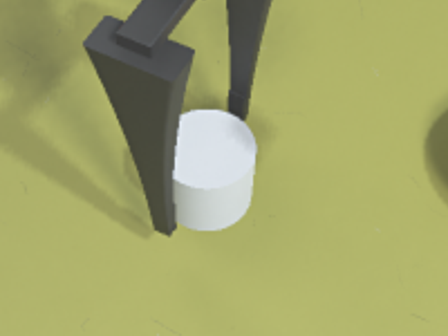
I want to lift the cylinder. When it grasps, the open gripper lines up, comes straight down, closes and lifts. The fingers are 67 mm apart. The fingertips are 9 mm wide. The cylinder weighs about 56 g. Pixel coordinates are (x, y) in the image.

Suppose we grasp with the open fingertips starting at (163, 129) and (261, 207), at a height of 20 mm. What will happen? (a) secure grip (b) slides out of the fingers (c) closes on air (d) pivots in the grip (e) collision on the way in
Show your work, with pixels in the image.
Way in: clear.
The fingers overlap it by 17 mm from their tips.
Width at the pads: 45 mm
Once gripped, the pads press on it head-on.
Weight: about 56 g
Center of mass: (206, 171), 2 mm horizontally from the middle of where it's gripped
The pads can hold that.
Answer: a
